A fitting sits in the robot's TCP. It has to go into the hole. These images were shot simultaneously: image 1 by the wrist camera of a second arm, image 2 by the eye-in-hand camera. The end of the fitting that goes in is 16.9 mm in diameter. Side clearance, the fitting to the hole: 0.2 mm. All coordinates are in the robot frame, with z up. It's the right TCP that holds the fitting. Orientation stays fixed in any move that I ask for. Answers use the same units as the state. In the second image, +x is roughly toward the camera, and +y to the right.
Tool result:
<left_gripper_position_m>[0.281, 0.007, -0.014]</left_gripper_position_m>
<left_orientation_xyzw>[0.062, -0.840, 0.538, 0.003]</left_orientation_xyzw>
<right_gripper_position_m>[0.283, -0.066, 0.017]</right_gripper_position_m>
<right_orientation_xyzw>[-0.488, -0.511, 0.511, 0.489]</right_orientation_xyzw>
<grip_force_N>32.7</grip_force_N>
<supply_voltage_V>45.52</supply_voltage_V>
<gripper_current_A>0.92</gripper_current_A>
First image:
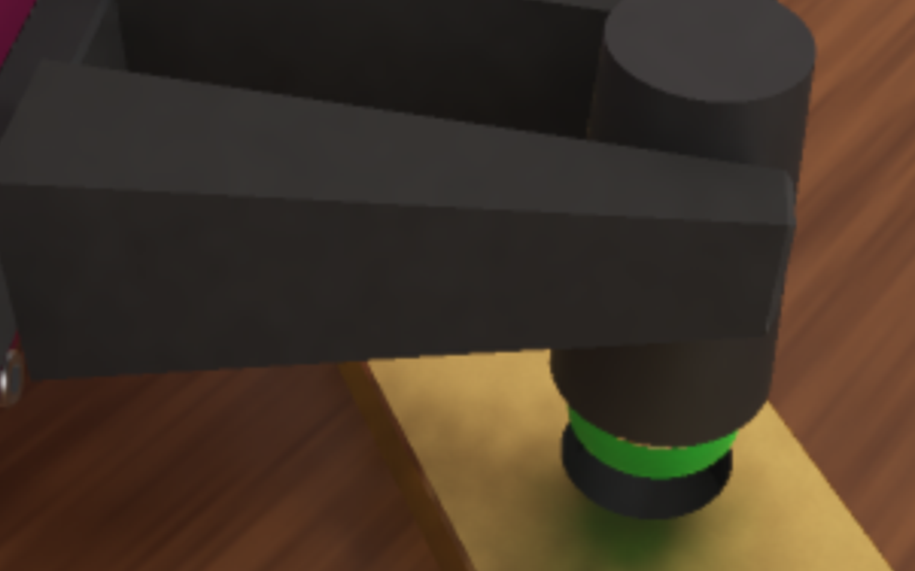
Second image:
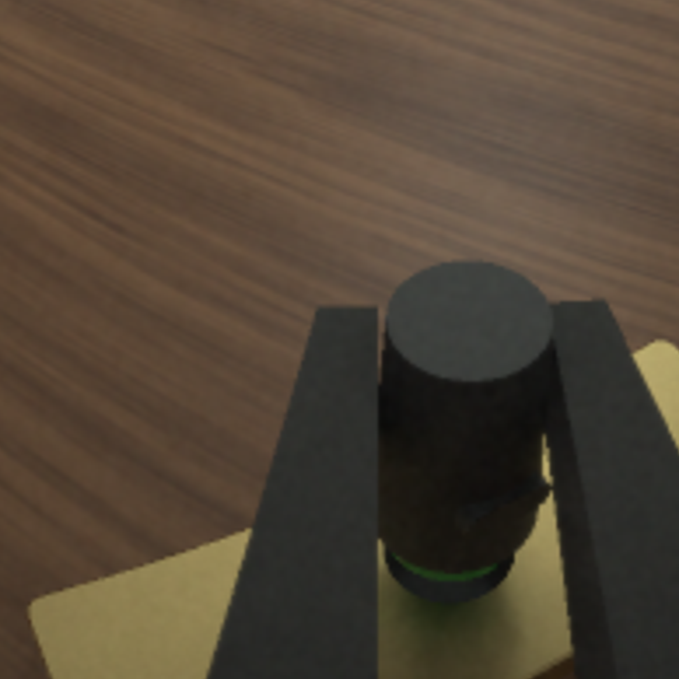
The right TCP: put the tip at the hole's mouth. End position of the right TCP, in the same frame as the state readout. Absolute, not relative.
[0.283, -0.066, 0.012]
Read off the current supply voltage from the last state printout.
45.52 V
